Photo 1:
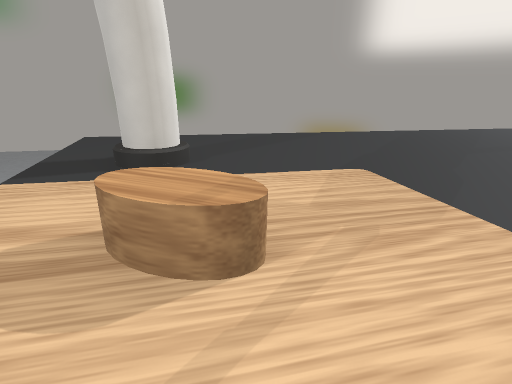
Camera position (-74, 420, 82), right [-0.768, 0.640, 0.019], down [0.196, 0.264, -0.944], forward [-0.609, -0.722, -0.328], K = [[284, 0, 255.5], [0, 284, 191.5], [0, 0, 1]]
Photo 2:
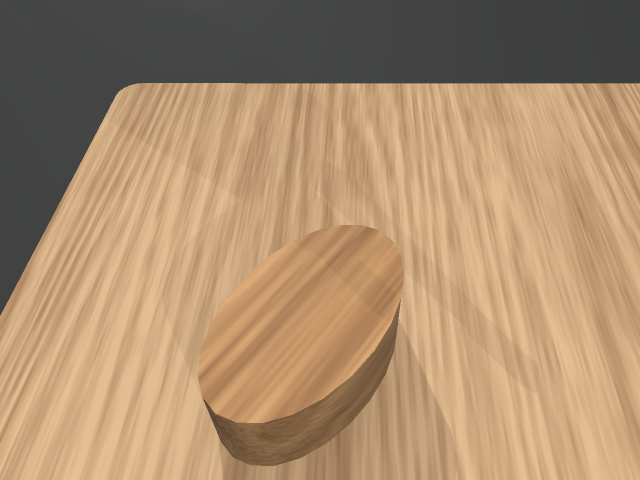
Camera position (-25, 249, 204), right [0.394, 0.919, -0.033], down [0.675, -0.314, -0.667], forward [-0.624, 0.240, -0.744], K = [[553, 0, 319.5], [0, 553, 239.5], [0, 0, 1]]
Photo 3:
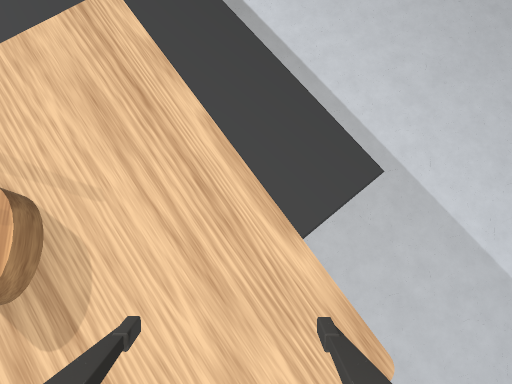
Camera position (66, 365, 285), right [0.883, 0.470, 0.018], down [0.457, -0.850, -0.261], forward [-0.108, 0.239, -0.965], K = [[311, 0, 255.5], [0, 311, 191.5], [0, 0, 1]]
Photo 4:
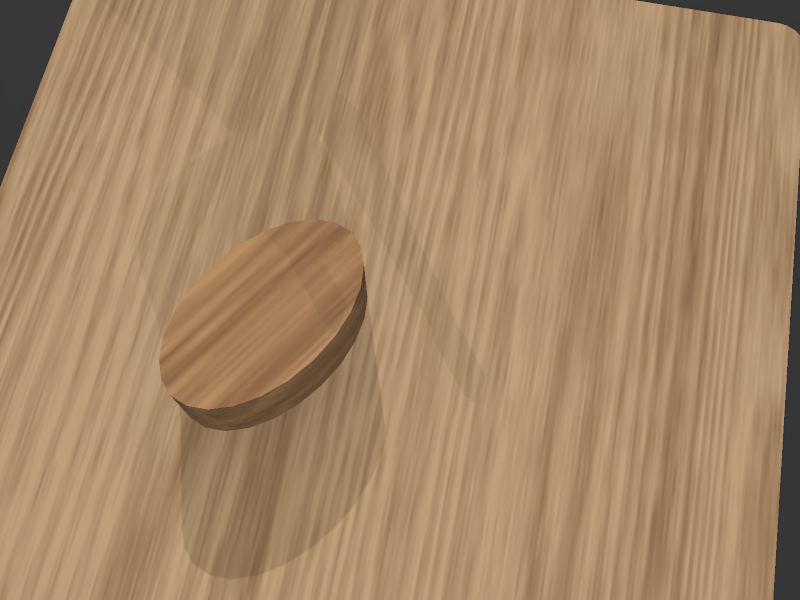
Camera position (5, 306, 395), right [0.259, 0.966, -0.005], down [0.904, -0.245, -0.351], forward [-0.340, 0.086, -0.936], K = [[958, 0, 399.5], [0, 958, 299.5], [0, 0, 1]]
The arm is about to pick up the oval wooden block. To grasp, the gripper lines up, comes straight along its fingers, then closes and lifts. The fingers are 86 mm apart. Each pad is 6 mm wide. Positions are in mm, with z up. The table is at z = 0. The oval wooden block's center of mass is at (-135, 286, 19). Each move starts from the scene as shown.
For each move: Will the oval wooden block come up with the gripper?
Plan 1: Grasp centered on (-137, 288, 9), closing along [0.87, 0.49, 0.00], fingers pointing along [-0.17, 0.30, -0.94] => Yes
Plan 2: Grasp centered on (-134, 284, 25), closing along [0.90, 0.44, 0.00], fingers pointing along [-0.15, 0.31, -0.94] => Yes
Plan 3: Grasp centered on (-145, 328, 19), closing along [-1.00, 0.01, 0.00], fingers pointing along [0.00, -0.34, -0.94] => No
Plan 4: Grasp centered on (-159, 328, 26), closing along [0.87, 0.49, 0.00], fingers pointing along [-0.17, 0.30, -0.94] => No
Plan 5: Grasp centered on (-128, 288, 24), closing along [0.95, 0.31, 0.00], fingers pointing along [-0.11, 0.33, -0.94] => Yes
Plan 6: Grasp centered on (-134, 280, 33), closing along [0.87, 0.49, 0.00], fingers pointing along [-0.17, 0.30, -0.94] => Yes
